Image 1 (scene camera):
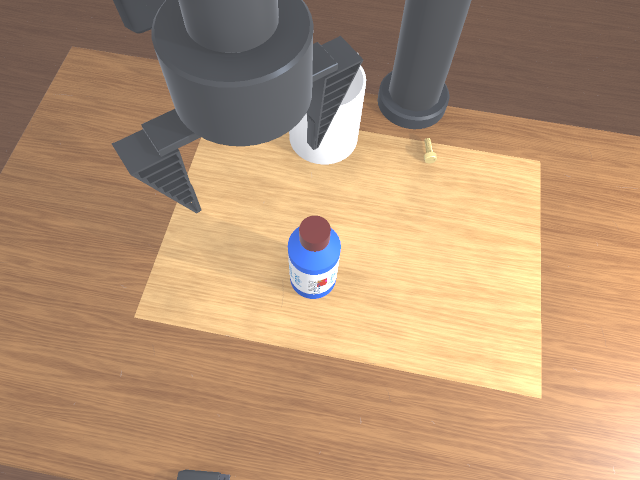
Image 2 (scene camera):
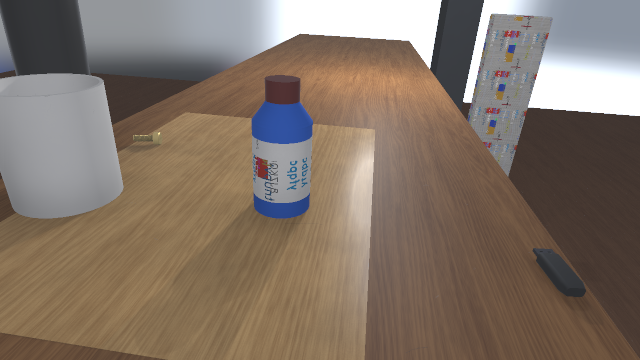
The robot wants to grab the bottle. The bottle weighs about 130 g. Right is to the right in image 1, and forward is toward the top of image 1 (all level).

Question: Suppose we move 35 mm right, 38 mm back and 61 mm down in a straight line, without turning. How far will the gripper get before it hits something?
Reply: All the way
